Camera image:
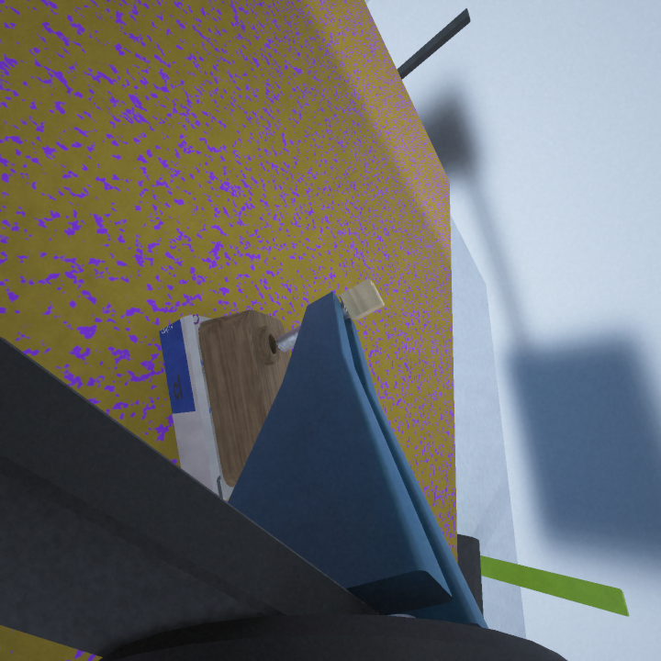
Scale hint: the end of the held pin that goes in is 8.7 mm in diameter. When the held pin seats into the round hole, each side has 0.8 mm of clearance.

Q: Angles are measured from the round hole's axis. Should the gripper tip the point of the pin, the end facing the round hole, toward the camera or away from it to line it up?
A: Toward the camera
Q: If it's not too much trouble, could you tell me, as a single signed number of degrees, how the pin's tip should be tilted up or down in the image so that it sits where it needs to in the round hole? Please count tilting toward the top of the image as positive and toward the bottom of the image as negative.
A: +15°
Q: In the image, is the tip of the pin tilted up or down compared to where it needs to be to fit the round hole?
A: down
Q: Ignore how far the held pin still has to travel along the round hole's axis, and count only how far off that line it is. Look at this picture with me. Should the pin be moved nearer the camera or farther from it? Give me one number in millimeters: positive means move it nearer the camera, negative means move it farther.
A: +3.7 mm
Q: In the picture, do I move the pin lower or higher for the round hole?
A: Move it higher in the picture.
